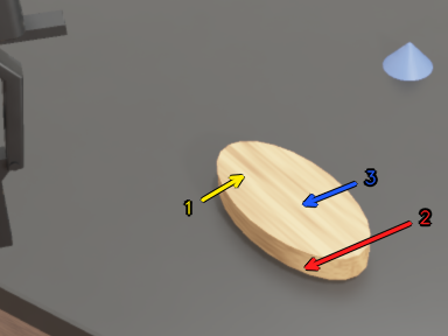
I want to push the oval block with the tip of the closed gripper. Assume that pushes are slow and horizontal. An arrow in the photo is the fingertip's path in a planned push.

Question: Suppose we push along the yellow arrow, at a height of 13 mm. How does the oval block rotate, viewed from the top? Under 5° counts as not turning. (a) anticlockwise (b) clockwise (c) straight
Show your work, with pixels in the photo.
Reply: The push goes from [202, 199] to [241, 177].
In the photo, it goes mostly right.
The center of mass is at [290, 207].
The push's line passes above the center of mass.
Pushing right, above the center of mass, turns it clockwise.
Answer: b
